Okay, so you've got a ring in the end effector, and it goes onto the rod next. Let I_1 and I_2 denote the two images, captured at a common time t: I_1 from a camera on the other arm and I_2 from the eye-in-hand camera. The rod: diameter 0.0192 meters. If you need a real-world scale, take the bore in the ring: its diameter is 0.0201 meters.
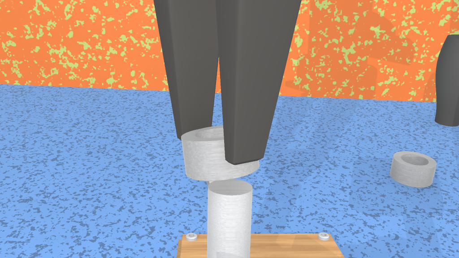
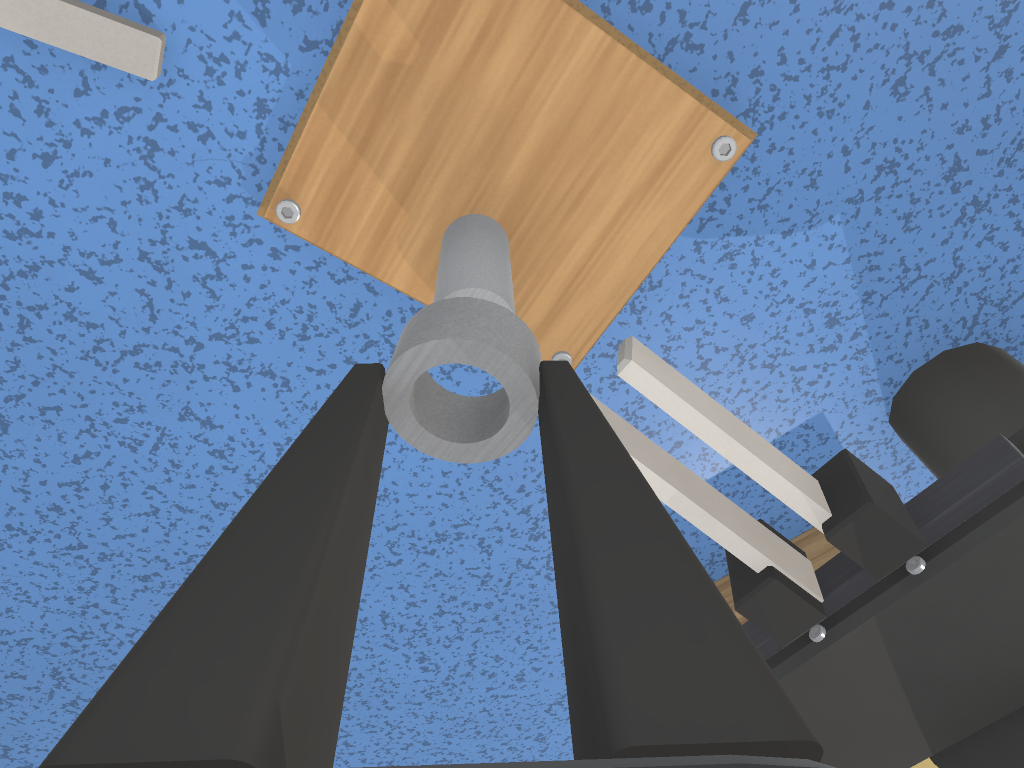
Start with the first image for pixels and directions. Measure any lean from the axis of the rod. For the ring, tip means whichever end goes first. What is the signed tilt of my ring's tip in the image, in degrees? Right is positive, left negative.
8°
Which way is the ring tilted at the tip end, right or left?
Right
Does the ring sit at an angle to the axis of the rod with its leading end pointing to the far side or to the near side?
near side
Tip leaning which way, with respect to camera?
Toward the camera.
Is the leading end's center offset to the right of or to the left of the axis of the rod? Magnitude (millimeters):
left, 3.4 mm
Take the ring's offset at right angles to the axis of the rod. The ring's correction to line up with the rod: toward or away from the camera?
Away
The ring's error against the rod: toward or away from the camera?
Toward
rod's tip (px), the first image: [230, 186]
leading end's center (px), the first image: [222, 169]
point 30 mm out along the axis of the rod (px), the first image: [232, 118]
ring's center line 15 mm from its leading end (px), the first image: [218, 134]
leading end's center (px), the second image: [469, 359]
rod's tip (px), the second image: [473, 327]
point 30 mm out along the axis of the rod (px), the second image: [471, 400]
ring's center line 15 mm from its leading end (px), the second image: [460, 402]
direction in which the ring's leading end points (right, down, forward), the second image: [0.08, -0.59, 0.80]
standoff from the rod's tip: 8.2 mm
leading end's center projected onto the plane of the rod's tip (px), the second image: [470, 341]
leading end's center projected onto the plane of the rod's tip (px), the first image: [222, 187]
